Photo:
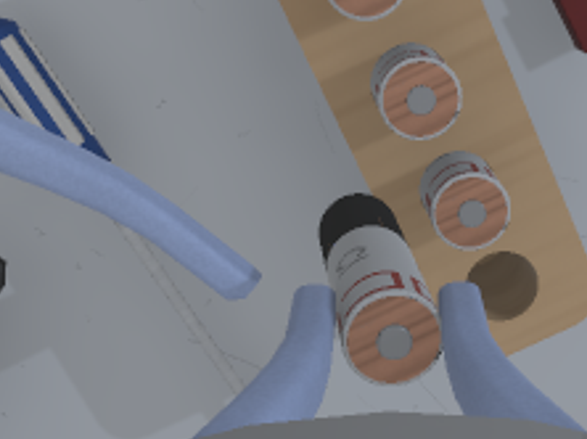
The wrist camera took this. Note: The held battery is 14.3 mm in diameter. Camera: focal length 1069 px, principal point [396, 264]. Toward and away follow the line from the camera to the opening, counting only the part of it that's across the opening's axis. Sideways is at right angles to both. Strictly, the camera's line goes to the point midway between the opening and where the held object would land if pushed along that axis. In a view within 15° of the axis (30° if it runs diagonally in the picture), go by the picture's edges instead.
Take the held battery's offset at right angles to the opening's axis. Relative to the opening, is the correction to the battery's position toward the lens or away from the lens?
Away from the lens

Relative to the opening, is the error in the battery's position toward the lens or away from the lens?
Toward the lens

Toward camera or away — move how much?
25.2 mm away from the camera.

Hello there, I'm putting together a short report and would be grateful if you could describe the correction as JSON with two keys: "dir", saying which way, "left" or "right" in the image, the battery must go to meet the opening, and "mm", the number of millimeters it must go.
{"dir": "right", "mm": 21.4}

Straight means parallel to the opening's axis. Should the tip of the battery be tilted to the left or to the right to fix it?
The tip should be tilted to the right.

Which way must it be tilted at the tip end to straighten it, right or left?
right
